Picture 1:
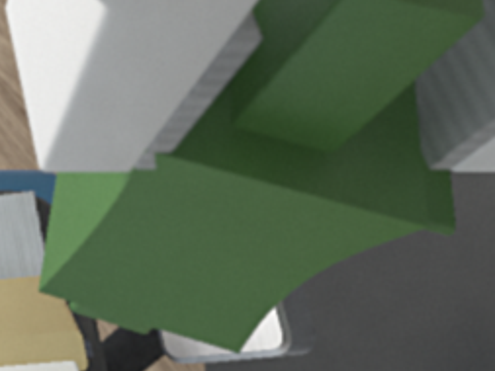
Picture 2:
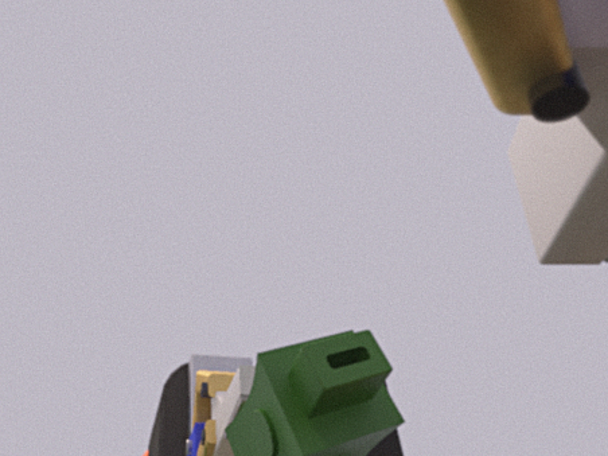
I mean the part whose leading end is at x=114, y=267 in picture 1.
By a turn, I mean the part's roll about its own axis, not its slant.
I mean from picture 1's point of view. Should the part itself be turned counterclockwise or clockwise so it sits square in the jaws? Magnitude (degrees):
counterclockwise, 19°
